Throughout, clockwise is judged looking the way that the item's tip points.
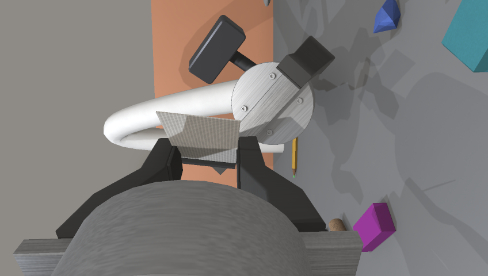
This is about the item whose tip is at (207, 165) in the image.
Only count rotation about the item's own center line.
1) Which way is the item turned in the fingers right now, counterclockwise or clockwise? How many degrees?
7° clockwise
